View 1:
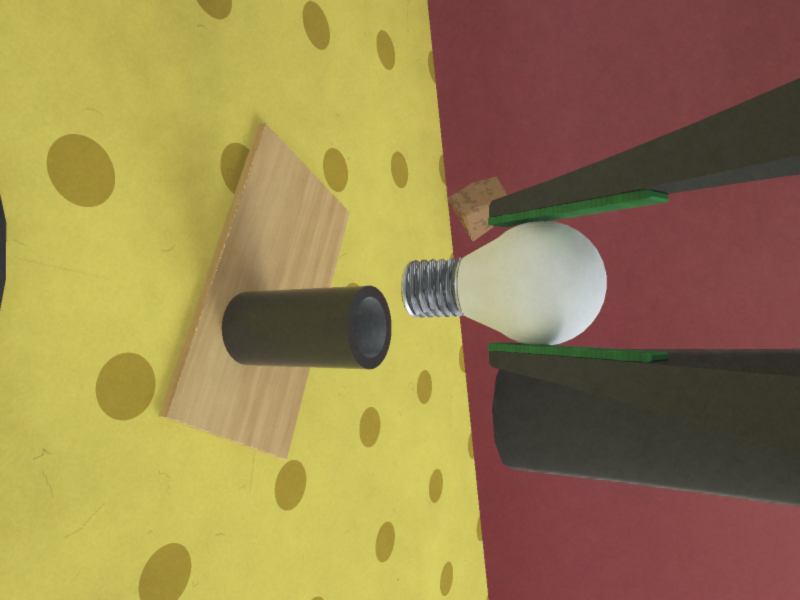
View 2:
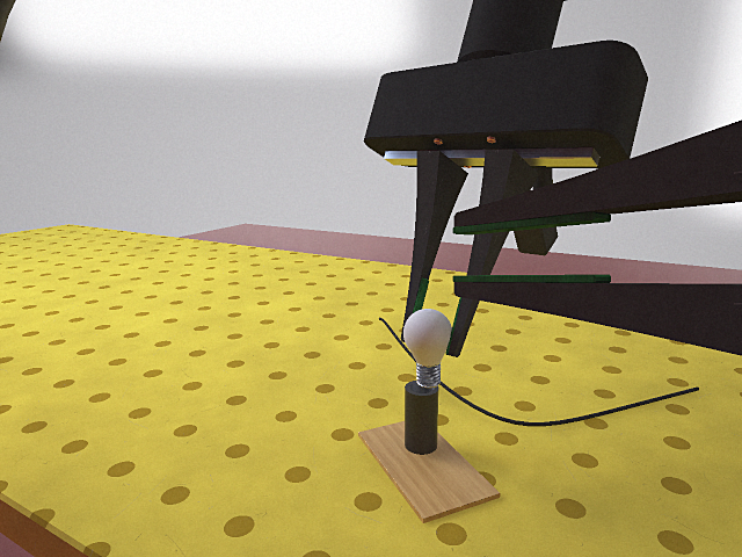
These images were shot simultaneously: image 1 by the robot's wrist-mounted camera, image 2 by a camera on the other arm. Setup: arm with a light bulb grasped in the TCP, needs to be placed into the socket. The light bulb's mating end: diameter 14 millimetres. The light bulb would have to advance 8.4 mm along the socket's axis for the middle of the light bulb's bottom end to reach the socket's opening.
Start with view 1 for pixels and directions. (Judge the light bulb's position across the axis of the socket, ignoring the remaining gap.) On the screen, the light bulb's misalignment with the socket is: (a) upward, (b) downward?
(a) upward
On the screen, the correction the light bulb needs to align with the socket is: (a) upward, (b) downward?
(b) downward
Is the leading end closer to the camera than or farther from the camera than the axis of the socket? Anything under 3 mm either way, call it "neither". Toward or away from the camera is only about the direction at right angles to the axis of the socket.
farther
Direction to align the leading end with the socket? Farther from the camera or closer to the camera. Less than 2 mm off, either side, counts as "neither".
closer
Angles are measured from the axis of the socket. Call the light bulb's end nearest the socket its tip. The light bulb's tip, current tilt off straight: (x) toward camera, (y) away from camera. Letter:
x
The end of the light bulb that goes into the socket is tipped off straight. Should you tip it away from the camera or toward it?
away
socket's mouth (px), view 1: [370, 327]
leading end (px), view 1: [412, 289]
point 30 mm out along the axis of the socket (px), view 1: [490, 326]
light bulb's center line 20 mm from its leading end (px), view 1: [493, 285]
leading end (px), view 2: [428, 382]
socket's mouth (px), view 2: [421, 387]
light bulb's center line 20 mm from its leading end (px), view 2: [428, 350]
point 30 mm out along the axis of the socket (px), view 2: [422, 340]
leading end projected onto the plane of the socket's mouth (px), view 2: [428, 395]
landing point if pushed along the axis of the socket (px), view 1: [382, 290]
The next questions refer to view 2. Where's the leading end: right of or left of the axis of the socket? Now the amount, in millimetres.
4.0 mm right
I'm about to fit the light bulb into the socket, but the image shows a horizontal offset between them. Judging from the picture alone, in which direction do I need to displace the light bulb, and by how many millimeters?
Left, 4.0 mm.
